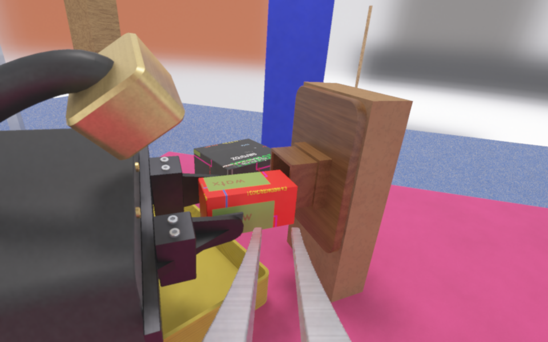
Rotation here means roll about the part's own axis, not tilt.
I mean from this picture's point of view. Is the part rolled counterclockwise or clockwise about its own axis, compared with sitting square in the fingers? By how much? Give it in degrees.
Counterclockwise, 14°

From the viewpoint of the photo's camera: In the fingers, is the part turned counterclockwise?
Yes

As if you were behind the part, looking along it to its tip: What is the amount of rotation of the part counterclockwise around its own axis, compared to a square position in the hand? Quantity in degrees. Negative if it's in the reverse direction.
+14
